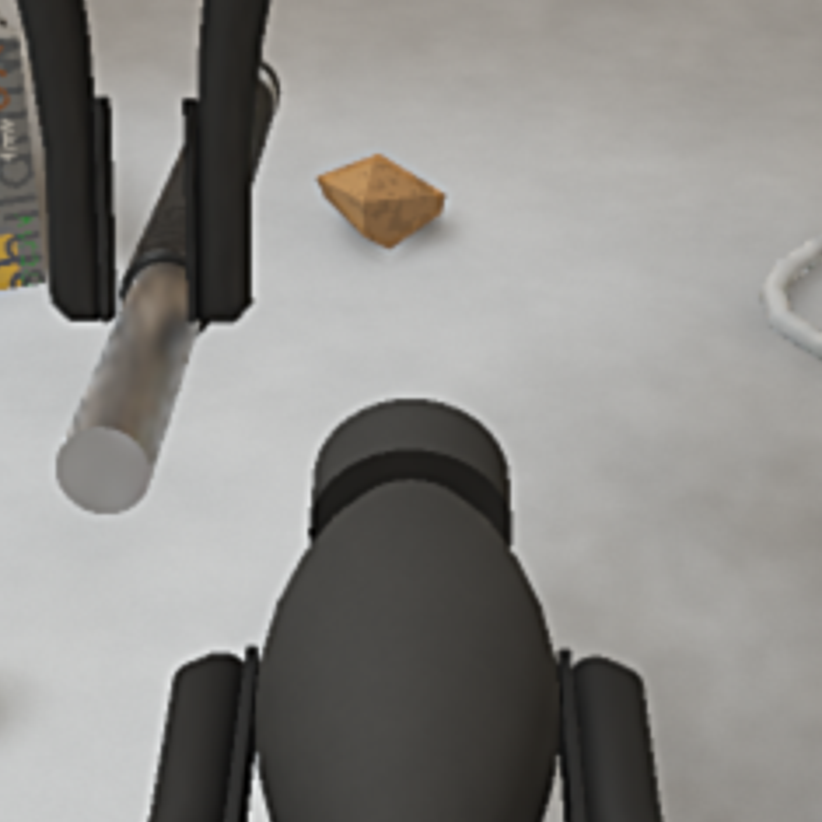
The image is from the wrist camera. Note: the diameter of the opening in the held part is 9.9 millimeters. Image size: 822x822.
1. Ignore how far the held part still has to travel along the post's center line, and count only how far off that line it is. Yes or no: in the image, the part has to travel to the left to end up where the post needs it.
Yes
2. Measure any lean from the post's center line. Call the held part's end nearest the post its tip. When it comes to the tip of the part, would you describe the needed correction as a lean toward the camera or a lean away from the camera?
Away
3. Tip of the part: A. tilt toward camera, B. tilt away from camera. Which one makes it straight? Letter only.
B
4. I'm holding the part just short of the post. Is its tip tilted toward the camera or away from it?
Toward the camera.
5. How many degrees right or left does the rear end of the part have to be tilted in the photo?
2° left.
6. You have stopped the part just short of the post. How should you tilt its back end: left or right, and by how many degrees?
Left, 2°
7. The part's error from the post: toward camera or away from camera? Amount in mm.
Toward camera, 6.5 mm.
